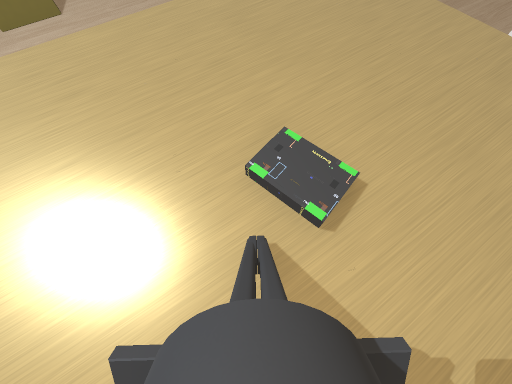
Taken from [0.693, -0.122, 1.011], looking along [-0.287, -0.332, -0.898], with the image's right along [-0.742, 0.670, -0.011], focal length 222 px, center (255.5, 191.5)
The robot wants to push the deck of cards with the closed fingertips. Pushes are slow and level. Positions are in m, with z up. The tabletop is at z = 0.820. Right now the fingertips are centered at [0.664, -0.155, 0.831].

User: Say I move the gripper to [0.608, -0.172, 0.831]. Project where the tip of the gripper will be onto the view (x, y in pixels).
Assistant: [290, 186]

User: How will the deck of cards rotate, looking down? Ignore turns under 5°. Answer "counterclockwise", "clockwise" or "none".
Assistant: none

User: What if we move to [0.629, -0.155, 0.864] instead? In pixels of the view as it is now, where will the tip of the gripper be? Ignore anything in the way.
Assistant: [292, 197]
